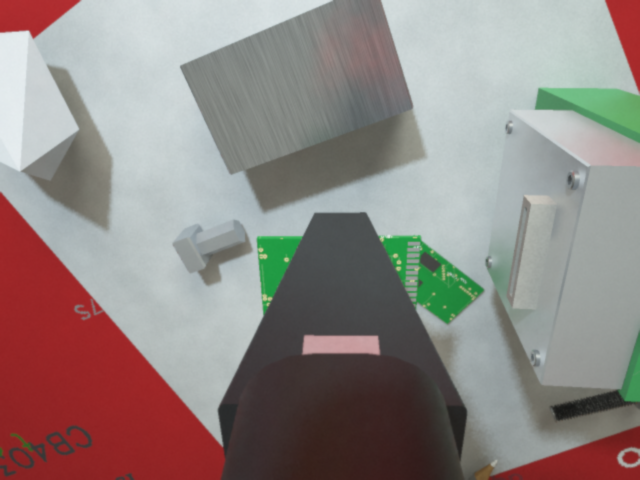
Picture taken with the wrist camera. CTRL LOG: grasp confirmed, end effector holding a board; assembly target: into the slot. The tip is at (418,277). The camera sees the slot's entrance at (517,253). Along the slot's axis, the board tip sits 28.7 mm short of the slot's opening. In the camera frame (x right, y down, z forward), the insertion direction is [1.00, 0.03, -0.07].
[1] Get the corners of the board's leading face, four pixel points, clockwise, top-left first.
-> (421,235), (421,237), (416,316), (415,313)
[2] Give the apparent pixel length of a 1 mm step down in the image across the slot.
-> 3.3
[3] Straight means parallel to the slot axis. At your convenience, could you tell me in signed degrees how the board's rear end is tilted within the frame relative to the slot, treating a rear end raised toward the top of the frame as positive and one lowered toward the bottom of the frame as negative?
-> -2°
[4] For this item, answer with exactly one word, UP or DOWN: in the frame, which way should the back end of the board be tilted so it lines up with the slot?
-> UP
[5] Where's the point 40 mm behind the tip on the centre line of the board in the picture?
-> (289,277)
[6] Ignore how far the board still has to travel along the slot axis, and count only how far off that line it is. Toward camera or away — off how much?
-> 3.8 mm away from the camera.
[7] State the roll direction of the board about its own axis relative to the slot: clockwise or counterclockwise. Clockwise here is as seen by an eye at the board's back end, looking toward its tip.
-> clockwise
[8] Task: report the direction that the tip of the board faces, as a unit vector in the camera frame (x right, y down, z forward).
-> [1.00, -0.01, -0.04]
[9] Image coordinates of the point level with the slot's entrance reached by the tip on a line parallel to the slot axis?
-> (513,280)
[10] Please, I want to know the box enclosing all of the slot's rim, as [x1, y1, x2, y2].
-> [509, 205, 527, 297]
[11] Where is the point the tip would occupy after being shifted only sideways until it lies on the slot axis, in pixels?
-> (420,249)
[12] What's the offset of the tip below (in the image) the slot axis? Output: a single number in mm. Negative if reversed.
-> 8.4
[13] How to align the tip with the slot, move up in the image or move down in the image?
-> up
